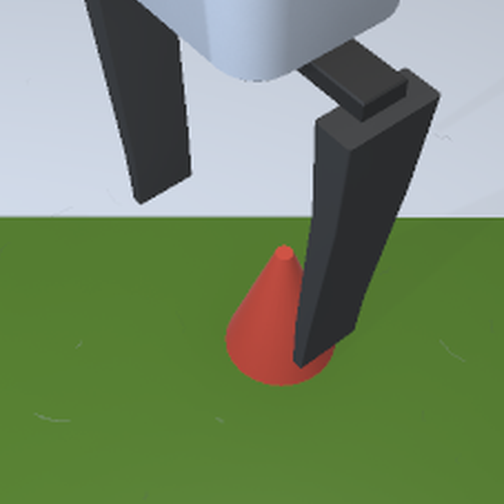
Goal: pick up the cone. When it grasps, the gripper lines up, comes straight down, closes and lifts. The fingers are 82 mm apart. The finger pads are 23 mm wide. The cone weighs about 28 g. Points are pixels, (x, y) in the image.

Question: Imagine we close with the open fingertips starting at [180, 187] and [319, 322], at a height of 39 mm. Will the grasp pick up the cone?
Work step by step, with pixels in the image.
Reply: Way in: clear.
The fingers overlap it by 16 mm from their tips.
Width at the pads: 16 mm
Once gripped, the pads press on it about 20° from head-on.
Weight: about 28 g
Center of mass: [281, 315], 0 mm horizontally from the middle of where it's gripped
The pads can hold that.
Answer: Yes
